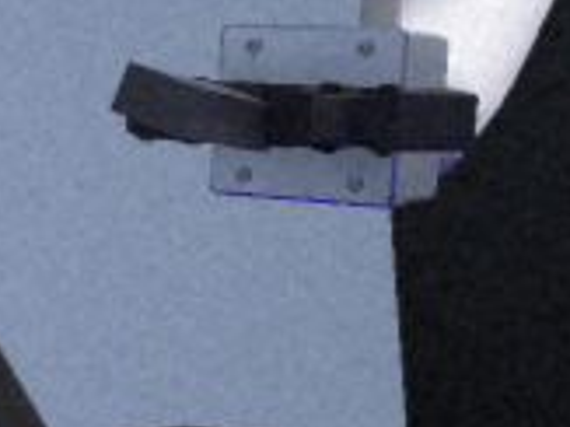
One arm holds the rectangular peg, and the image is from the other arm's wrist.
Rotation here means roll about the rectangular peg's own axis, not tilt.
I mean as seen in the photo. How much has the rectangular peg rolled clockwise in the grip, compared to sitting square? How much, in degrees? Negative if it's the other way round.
+18

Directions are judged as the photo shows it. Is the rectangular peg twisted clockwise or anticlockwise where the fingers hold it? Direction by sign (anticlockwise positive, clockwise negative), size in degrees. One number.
-18

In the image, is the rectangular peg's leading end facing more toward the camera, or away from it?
Toward
